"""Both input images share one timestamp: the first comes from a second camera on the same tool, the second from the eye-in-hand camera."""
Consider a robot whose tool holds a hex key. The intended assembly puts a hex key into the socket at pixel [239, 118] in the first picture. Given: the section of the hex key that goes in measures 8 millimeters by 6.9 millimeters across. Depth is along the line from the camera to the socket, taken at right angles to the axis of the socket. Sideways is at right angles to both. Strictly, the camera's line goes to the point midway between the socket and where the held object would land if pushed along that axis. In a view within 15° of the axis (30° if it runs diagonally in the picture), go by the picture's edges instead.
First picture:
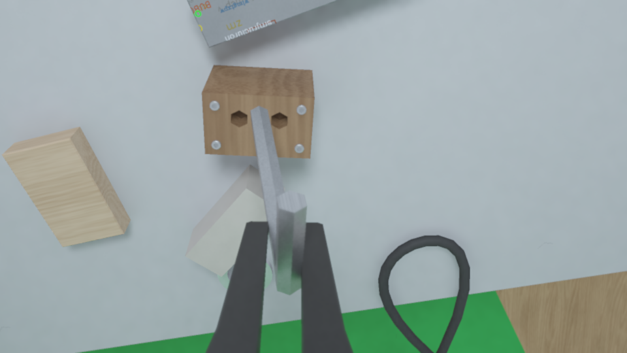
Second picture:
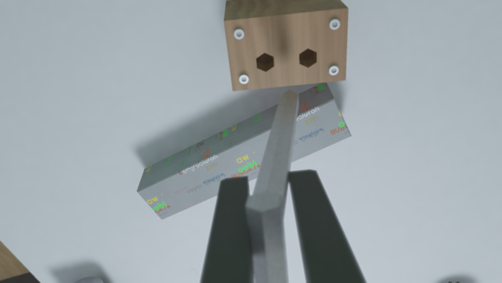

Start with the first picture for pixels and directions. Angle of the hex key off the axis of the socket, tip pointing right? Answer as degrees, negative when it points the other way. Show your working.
Tip at [259, 113]
50 mm back along its center line: [274, 197]
If it were straight, that would be at [248, 178]
The difference has a component of 29.2 px right
At about 3.08 px/mm, that's 29.2 / 3.08 = 9.5 mm
Its back end leans asin(9.5 / 50) = 11° that way, so its tip points left
So: -11
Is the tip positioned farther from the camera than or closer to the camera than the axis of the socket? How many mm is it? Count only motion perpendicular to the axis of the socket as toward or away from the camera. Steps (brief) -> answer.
The first picture: tip at [259, 113], socket at [239, 118]
The second picture: tip at [289, 98], socket at [308, 58]
Let g be the gap along the axis, d the offset away from the first picture's camera, and s the offset to the right in the first picture
s ≈ 7.7 mm
In the first picture it looks -4.0 mm out along the axis: 0.43 g + 0.9 d - 0.04 s = -4.0
In the second picture it looks 11.3 mm out along the axis: 0.37 g - 0.79 d - 0.49 s = 11.3
Solving: g = 15.8 mm, d = -11.7 mm
So: closer, 11.7 mm
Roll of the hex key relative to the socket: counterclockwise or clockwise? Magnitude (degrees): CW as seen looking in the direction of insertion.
counterclockwise, 1 degree
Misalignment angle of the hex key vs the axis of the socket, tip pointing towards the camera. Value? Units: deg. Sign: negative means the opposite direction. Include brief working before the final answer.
Tip at [259, 113]
50 mm back along its center line: [274, 197]
If it were straight, that would be at [248, 178]
The difference has a component of 16.1 px farther from the camera
At about 2.58 px/mm, that's 16.1 / 2.58 = 6.2 mm
Its back end leans asin(6.2 / 50) = 7° that way, so its tip points closer to the camera
So: +7
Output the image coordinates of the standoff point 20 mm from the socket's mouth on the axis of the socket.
[234, 139]
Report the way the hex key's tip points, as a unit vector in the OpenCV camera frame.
[-0.17, -0.65, 0.74]
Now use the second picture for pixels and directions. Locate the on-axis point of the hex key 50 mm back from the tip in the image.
[279, 151]
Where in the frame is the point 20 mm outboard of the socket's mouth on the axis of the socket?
[316, 76]
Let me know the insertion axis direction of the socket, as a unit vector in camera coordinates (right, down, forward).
[-0.02, -0.52, 0.85]
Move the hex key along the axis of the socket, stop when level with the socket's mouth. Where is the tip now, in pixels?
[285, 83]
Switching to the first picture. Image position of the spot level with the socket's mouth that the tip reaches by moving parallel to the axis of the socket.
[261, 98]
